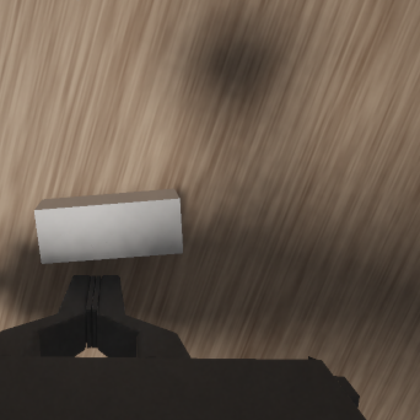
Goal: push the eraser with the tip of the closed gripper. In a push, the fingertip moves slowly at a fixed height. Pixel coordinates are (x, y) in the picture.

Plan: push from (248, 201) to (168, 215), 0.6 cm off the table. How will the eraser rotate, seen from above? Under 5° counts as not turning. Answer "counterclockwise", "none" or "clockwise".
none
